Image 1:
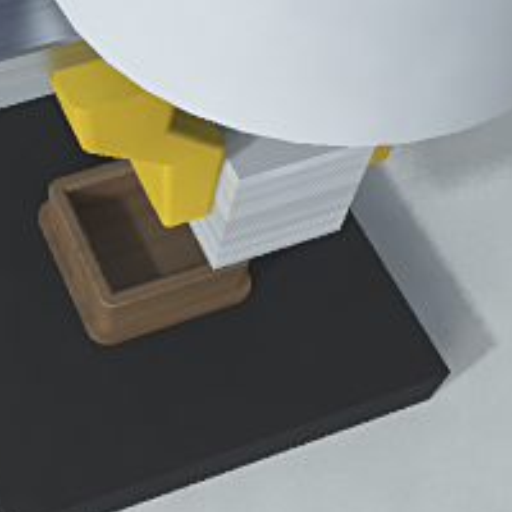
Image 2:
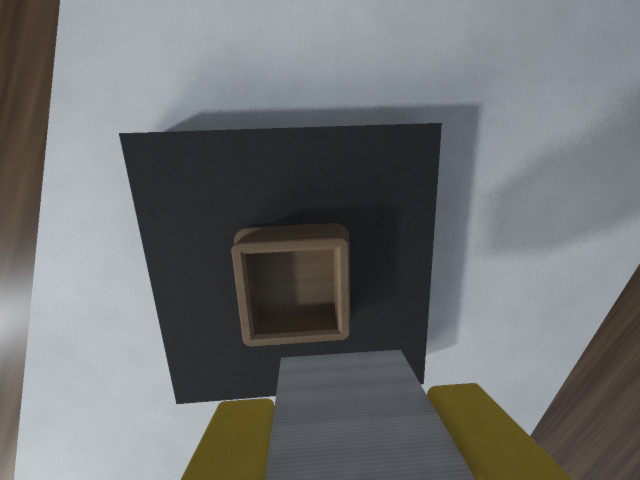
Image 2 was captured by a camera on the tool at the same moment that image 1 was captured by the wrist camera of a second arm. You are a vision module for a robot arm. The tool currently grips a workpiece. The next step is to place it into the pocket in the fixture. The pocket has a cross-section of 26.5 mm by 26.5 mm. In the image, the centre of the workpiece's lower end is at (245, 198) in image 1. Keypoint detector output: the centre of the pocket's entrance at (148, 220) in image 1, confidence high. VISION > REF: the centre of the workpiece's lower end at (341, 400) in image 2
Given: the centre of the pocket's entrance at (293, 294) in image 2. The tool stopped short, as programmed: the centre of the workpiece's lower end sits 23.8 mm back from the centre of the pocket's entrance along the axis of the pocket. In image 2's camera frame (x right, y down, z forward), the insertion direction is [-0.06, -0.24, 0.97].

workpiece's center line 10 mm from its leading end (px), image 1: (254, 167)
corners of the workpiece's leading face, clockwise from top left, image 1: (163, 168), (273, 135), (331, 230), (215, 266)
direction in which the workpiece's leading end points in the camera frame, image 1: [0.01, 0.53, 0.85]
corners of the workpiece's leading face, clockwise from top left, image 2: (286, 358), (394, 351), (391, 437), (292, 445)
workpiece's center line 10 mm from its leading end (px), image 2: (349, 444)
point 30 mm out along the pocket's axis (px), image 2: (288, 365)
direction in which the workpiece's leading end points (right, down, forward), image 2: [-0.06, -0.22, 0.97]
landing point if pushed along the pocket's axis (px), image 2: (330, 336)
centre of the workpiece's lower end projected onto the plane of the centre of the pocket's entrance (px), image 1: (225, 263)

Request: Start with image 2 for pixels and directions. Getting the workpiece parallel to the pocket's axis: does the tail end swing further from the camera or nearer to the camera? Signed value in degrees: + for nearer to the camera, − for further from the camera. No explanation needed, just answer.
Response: -1

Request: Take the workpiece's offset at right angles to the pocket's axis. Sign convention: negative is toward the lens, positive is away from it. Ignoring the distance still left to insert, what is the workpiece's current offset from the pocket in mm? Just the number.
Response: 15

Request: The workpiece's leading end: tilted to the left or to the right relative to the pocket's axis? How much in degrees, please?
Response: 0 deg

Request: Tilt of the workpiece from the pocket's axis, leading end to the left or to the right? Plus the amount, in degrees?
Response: 0 deg

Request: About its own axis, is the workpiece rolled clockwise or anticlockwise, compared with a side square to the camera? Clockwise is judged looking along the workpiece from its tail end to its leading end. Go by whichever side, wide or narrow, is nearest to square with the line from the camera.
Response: clockwise

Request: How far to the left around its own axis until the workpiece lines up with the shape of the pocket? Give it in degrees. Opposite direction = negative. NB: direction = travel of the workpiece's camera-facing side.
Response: 0
